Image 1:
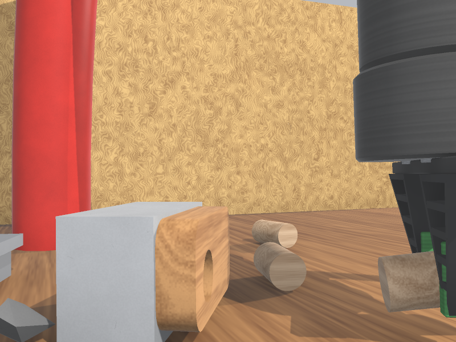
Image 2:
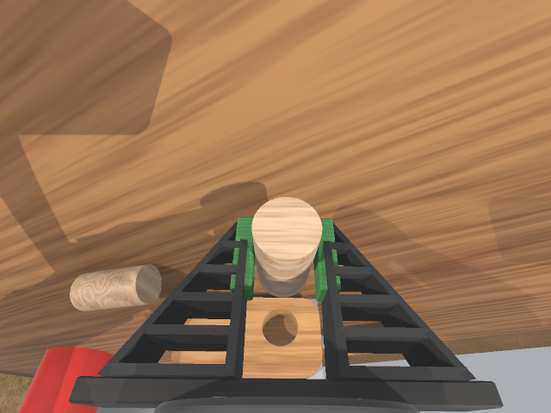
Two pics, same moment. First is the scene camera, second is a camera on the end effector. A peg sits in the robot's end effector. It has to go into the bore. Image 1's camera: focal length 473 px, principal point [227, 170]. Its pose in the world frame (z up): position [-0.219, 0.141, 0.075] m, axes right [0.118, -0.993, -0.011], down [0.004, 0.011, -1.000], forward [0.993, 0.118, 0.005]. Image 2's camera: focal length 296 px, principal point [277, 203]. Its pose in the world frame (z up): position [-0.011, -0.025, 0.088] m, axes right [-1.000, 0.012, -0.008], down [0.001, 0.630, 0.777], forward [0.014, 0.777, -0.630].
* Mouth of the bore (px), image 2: [280, 326]
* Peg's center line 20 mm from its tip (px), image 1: [432, 279]
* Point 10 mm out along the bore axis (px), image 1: [230, 276]
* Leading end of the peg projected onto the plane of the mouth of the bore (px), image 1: [208, 280]
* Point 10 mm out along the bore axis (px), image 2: [280, 321]
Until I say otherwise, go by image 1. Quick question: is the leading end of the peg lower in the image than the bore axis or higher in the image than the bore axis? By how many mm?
Lower, 1.8 mm
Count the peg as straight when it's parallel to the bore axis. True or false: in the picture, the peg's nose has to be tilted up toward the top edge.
True
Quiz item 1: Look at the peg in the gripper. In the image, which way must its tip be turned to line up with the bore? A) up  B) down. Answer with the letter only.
A
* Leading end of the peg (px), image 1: [383, 284]
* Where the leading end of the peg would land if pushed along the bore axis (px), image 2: [279, 323]
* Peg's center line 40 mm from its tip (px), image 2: [286, 233]
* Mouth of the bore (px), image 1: [208, 276]
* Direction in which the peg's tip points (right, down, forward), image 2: [-0.02, 0.52, 0.85]
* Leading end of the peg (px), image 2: [282, 271]
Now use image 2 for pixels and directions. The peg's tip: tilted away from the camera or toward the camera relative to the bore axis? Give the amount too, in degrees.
Away, 7°
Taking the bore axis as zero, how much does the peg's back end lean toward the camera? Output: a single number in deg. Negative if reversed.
7
